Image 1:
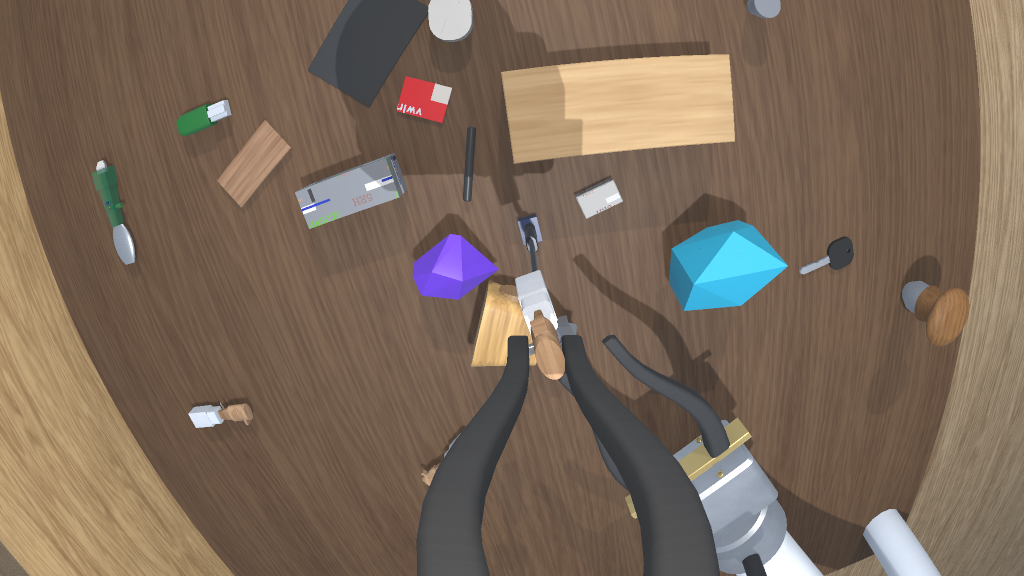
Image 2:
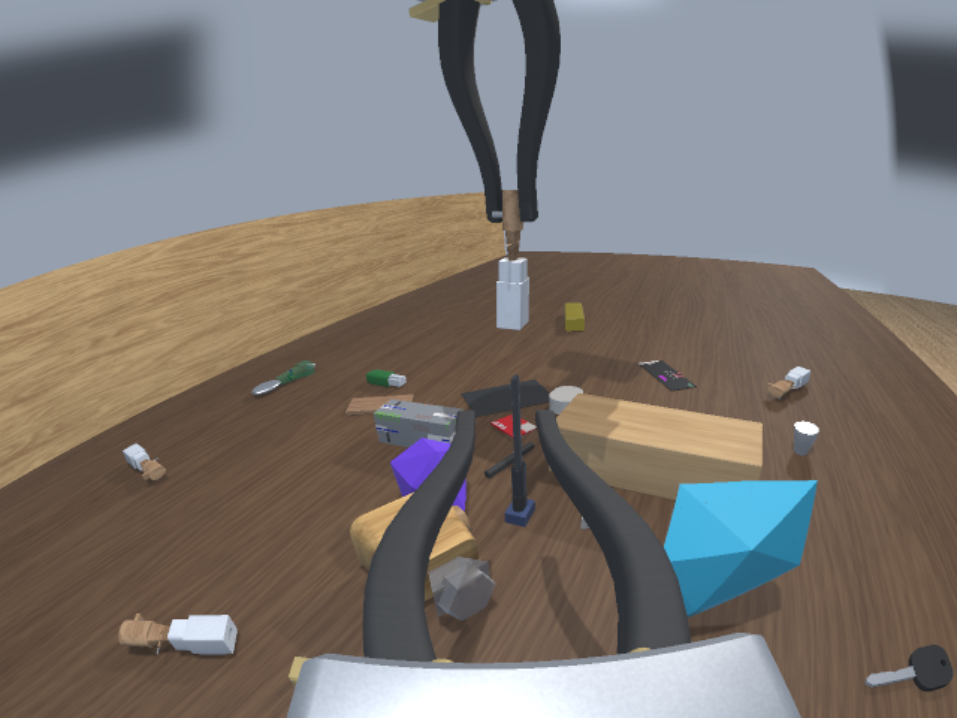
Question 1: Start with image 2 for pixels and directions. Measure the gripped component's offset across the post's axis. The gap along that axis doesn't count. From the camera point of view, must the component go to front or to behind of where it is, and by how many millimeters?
To front, 4.8 mm

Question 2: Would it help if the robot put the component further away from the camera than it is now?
No

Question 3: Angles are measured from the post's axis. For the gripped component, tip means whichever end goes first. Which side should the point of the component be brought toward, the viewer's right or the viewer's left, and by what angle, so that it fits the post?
The viewer's right, 3.3°

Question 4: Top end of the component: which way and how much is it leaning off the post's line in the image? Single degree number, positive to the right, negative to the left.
3.3°

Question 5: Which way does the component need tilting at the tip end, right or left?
Right
